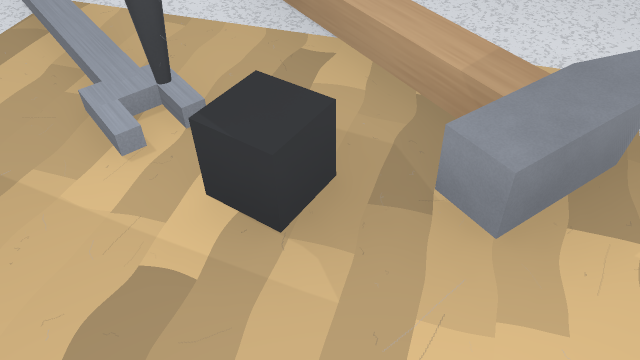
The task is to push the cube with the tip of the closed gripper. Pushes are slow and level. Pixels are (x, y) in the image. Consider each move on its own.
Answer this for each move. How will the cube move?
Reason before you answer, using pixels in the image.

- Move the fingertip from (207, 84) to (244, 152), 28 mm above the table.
Center of mass: (267, 148)
Looking along the push, its line passes 11 mm right of the center of mass.
Pushing on the right turns it counterclockwise.
Answer: It slides, and turns counterclockwise by about 50° (seen from above).

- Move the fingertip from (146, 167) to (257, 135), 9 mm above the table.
Center of mass: (267, 148)
Looking along the push, its line passes 21 mm left of the center of mass.
Pushing on the left turns it clockwise.
Answer: It slides, and turns clockwise by about 15° (seen from above).

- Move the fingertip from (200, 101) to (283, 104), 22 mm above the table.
Center of mass: (267, 148)
Looking along the push, its line passes 23 mm left of the center of mass.
Pushing on the left turns it clockwise.
Answer: It slides, and turns clockwise by about 40° (seen from above).

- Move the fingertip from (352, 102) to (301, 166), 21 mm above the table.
Center of mass: (267, 148)
Looking along the push, its line passes 17 mm left of the center of mass.
Pushing on the left turns it clockwise.
Answer: It slides, and turns clockwise by about 50° (seen from above).

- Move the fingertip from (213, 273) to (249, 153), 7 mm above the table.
Center of mass: (267, 148)
Looking along the push, its line passes 10 mm left of the center of mass.
Pushing on the left turns it clockwise.
Answer: It slides, and turns clockwise by about 35° (seen from above).

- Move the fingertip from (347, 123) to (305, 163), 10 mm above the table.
Center of mass: (267, 148)
Looking along the push, its line passes 11 mm left of the center of mass.
Pushing on the left turns it clockwise.
Answer: It slides, and turns clockwise by about 30° (seen from above).

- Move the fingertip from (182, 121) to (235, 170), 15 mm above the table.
Center of mass: (267, 148)
Looking along the push, its line passes 14 mm right of the center of mass.
Pushing on the right turns it counterclockwise.
Answer: It slides, and turns counterclockwise by about 45° (seen from above).

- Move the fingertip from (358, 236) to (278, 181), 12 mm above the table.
Center of mass: (267, 148)
Looking along the push, its line passes 6 mm left of the center of mass.
Pushing on the left turns it clockwise.
Answer: It slides, and turns clockwise by about 15° (seen from above).
